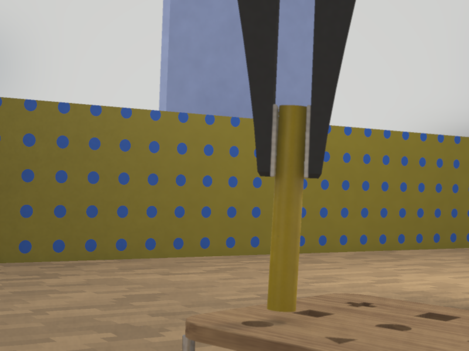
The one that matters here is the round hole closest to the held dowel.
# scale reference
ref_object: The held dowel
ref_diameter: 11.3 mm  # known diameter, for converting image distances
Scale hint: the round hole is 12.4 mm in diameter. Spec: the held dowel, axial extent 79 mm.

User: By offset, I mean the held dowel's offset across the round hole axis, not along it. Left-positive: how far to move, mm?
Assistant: 9 mm
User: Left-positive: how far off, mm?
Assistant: -9 mm
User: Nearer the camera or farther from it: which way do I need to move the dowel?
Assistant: Nearer the camera.
